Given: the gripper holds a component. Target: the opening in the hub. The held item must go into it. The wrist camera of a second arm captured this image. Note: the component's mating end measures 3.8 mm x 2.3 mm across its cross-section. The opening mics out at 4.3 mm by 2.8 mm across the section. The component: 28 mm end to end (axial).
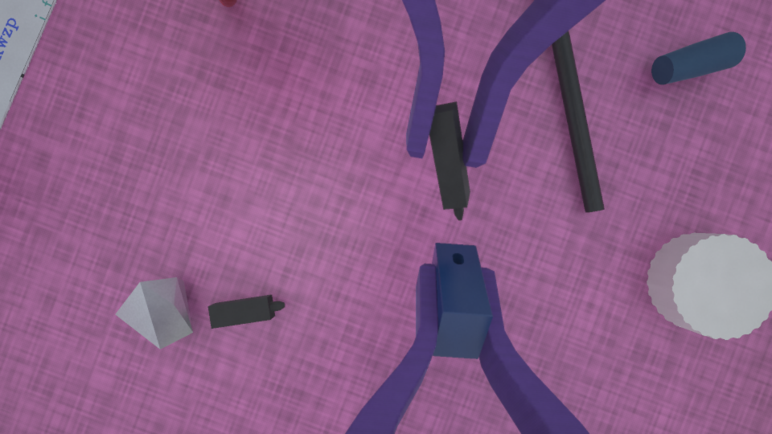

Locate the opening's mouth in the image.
(458, 258)
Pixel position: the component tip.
(460, 219)
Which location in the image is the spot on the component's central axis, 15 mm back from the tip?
(451, 163)
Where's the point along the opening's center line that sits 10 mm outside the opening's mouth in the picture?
(465, 227)
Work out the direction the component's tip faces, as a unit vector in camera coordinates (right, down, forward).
[0.23, 0.87, 0.44]
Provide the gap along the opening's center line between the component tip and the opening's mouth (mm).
7.7
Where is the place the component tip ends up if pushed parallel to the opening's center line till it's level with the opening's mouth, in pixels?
(455, 242)
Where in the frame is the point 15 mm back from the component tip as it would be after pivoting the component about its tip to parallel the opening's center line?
(471, 166)
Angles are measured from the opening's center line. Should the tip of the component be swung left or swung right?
It should be swung left.
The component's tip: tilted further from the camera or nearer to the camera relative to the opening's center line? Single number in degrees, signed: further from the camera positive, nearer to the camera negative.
-5
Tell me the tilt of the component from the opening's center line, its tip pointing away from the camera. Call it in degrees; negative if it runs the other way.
-5
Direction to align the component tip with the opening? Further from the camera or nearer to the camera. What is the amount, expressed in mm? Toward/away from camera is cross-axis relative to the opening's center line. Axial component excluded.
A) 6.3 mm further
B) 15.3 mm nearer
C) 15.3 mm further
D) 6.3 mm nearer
D
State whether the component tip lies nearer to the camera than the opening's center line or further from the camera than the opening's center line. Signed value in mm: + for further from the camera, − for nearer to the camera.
6.3
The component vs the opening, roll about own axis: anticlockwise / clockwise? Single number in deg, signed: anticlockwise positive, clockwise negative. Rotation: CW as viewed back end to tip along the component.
-13
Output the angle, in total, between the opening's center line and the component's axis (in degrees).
20
